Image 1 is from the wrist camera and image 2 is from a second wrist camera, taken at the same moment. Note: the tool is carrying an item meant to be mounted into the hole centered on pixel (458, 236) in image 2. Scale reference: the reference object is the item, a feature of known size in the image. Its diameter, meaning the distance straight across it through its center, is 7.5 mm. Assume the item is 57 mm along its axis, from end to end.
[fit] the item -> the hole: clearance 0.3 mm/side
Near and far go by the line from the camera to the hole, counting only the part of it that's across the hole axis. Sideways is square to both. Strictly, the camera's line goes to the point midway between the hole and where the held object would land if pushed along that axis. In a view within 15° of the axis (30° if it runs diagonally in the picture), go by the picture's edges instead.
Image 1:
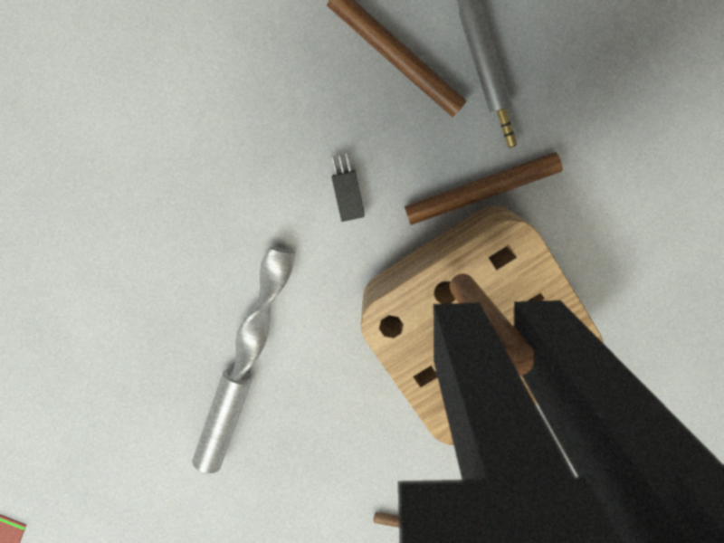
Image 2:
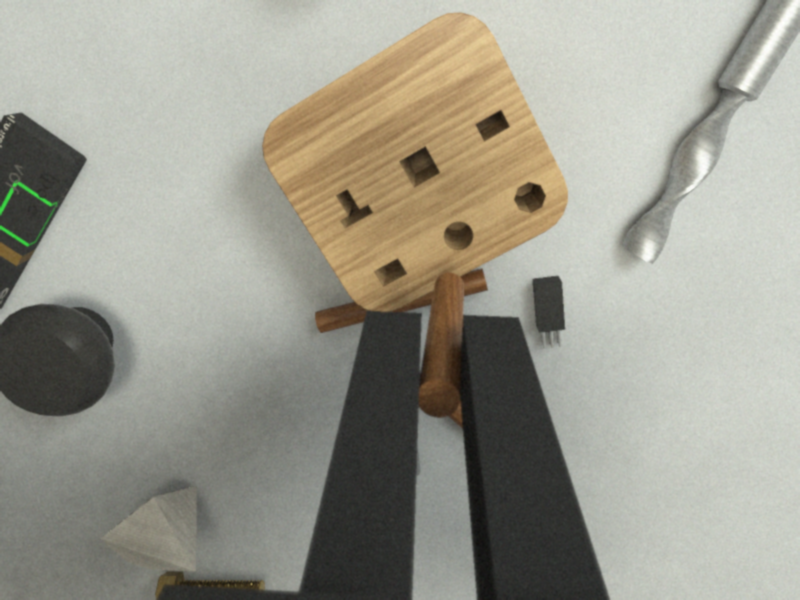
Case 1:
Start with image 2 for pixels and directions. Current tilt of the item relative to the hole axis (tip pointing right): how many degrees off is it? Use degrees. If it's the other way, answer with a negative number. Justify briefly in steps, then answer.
Tip at (449, 286)
50 mm back along its center line: (439, 380)
If it were straight, that would be at (456, 380)
The difference has a component of 16.3 px left
At about 5.54 px/mm, that's 16.3 / 5.54 = 2.9 mm
Its back end leans asin(2.9 / 50) = 3° that way, so its tip points right
Answer: 3
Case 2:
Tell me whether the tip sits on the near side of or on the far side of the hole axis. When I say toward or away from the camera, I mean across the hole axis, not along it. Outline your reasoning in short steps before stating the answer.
Image 2: tip at (449, 286), hole at (458, 236)
Image 1: tip at (462, 285), hole at (446, 292)
Let g be the gap along the axis, d the offset away from image 2's camera, and s the offset to the right in image 2
s ≈ -3.8 mm
In image 2 it looks 12.1 mm out along the axis: 0.27 g + 0.96 d + 0.04 s = 12.1
In image 1 it looks -0.2 mm out along the axis: 0.3 g - 0.93 d - 0.19 s = -0.2
Solving: g = 19.5 mm, d = 7.3 mm
Answer: far side
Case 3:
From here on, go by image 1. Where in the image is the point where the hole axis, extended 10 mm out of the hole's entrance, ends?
(449, 301)
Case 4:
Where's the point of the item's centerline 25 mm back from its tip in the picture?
(481, 311)
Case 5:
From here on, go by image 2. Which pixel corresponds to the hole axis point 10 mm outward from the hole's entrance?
(460, 246)
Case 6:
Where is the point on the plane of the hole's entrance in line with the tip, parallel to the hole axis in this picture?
(447, 262)
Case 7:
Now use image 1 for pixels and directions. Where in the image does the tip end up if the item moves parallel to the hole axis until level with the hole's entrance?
(454, 269)
